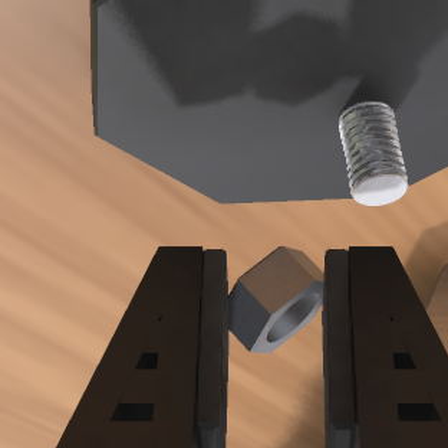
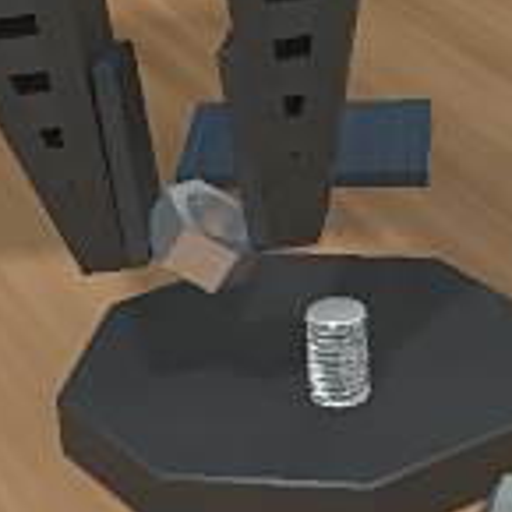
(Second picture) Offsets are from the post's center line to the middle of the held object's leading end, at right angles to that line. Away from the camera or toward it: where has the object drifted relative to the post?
Toward it
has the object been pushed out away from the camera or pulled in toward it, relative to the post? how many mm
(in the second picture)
pulled in toward the camera, 1.1 mm
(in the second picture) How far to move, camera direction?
1.1 mm away from the camera.
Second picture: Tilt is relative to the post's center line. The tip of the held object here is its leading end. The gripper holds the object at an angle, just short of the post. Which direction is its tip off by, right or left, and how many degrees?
Left, 33.2 degrees
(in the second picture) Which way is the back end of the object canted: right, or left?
It's canted right.
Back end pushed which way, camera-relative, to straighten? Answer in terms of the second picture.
Away from the camera.
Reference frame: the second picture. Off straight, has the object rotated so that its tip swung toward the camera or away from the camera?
Away from the camera
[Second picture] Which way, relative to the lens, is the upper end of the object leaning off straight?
Toward the lens
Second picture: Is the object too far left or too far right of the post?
left
